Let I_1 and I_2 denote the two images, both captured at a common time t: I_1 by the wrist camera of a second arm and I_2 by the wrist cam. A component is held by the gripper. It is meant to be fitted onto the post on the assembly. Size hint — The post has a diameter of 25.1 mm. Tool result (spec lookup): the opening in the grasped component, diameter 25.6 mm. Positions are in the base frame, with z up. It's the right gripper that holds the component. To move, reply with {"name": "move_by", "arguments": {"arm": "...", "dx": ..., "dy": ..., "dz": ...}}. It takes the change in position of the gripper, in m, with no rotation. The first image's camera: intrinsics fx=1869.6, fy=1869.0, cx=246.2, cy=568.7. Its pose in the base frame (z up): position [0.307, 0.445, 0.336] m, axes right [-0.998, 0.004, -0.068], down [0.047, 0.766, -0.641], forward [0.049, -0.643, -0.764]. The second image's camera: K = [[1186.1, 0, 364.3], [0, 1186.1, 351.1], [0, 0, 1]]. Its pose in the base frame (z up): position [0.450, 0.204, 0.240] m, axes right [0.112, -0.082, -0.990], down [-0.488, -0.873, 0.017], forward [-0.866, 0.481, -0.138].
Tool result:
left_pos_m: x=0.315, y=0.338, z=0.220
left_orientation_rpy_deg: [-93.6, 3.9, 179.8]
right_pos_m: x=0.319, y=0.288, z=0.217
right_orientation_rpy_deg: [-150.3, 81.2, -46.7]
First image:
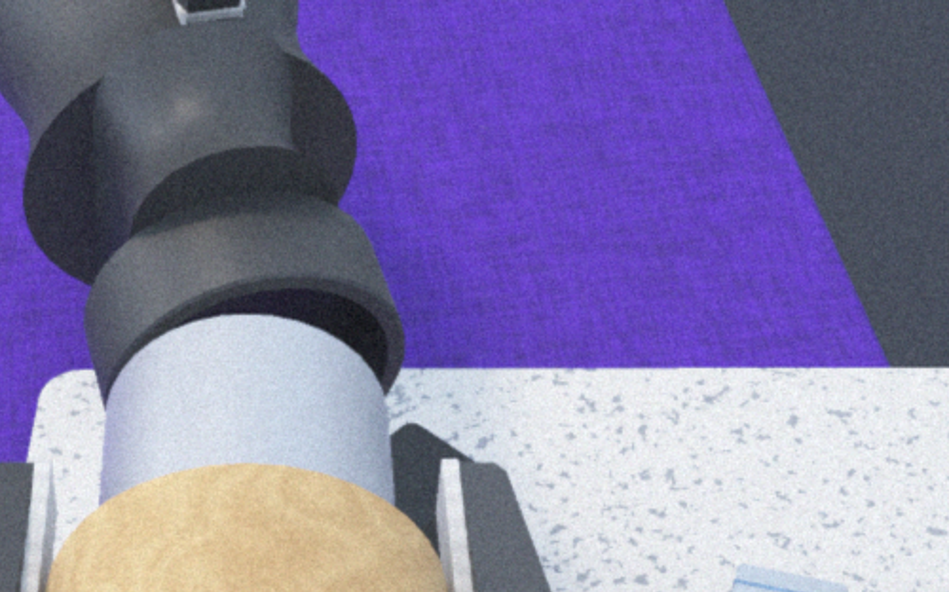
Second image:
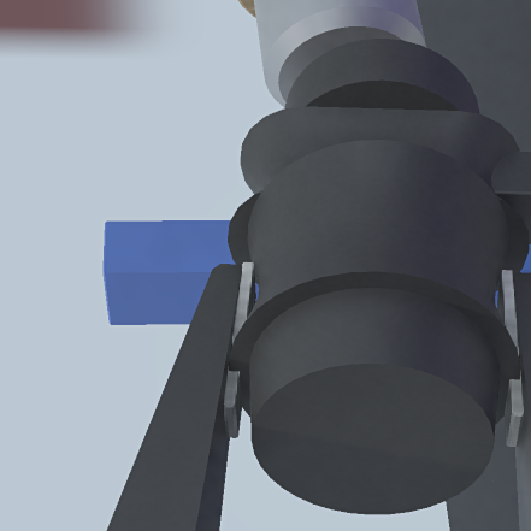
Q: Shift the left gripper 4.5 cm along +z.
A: {"name": "move_by", "arguments": {"arm": "left", "dx": 0.000, "dy": 0.000, "dz": 0.045}}
